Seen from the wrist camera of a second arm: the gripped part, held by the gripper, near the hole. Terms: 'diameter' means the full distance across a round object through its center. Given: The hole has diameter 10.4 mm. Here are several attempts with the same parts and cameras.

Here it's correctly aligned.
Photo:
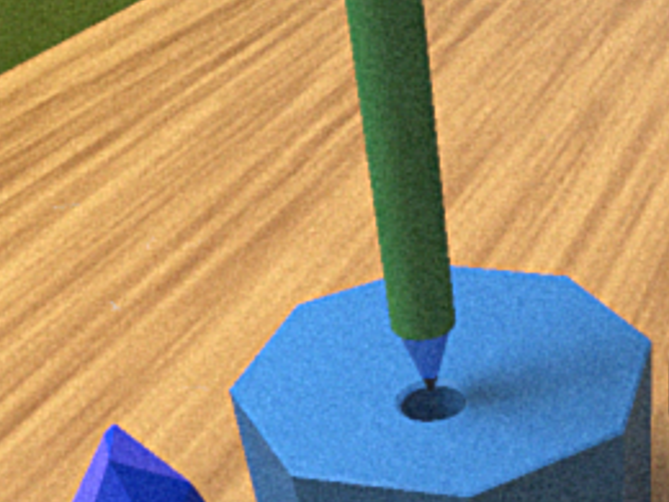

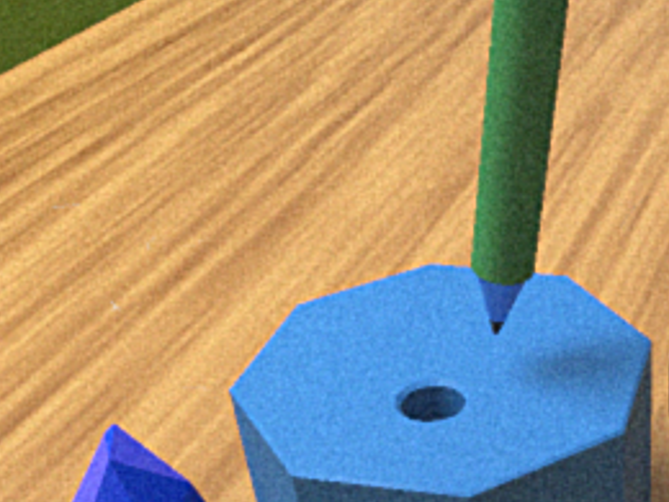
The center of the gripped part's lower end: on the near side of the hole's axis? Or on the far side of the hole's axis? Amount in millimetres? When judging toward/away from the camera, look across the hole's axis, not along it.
Far side, 6.2 mm
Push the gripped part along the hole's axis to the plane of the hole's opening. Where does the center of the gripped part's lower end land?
(498, 371)
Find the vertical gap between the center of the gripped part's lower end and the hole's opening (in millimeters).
7.7 mm

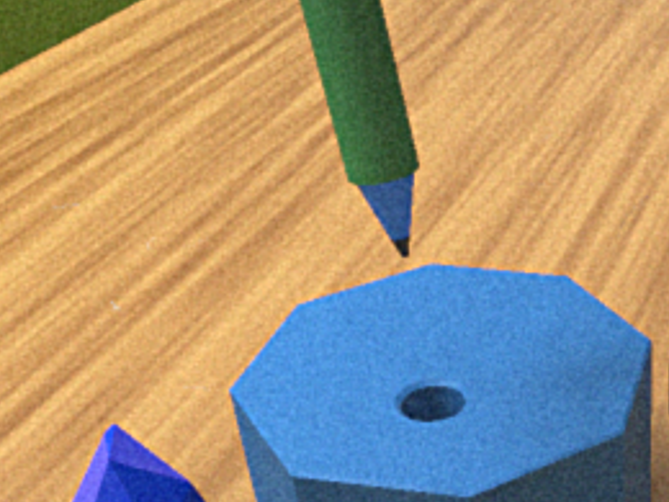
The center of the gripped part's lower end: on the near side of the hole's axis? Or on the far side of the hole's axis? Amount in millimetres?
Near side, 5.8 mm
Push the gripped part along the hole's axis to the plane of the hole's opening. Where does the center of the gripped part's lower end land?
(425, 421)
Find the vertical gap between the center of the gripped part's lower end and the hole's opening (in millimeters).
29.1 mm

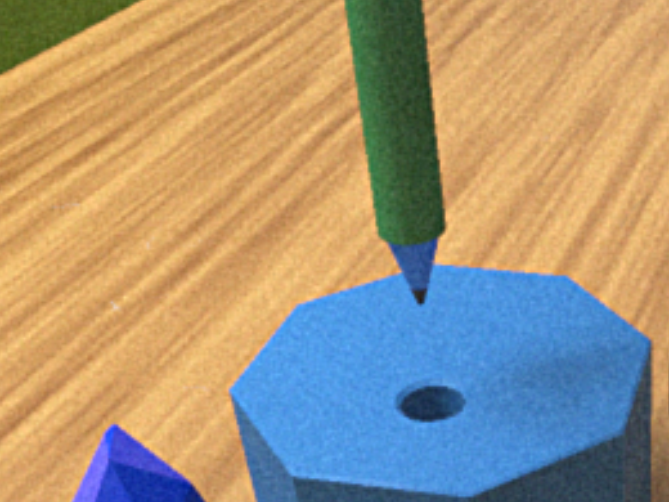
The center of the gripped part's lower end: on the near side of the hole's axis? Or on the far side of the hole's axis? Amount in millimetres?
Far side, 0.1 mm
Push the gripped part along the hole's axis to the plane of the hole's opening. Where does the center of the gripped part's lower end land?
(432, 399)
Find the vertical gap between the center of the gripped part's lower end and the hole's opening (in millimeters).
17.8 mm

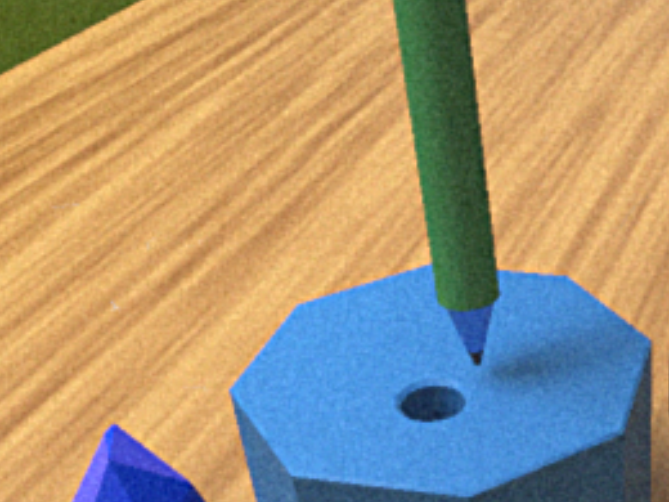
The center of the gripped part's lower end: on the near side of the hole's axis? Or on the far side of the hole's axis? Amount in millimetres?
Far side, 5.2 mm
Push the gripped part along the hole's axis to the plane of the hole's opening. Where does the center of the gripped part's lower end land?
(478, 376)
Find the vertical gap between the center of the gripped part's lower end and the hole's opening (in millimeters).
2.5 mm

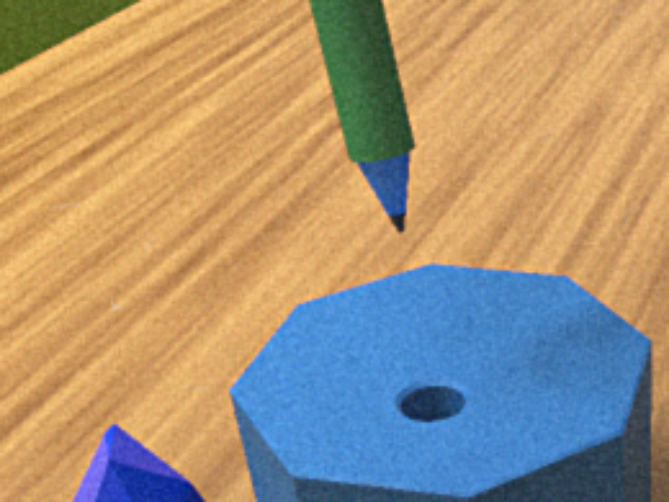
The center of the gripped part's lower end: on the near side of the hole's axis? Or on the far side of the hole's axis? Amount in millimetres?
Far side, 8.7 mm
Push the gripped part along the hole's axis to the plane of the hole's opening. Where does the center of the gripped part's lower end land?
(419, 371)
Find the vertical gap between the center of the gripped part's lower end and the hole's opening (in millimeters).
25.7 mm
